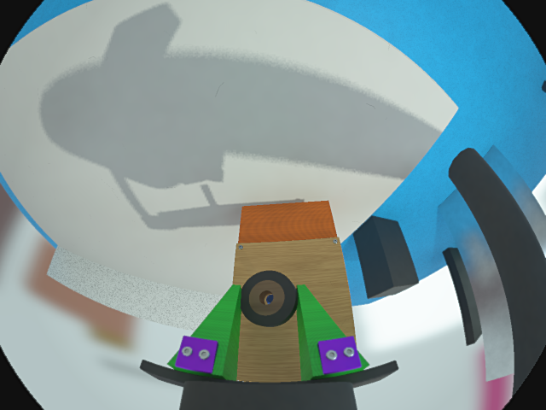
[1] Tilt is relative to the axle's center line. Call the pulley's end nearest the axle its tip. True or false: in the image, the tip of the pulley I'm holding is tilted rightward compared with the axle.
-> True
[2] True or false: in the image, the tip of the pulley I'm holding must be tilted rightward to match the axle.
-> False
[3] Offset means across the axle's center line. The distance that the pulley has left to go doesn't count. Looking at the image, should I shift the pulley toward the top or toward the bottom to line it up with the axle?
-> Shift it toward the top of the image.
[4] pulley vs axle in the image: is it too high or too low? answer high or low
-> low
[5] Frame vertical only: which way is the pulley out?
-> Toward the bottom
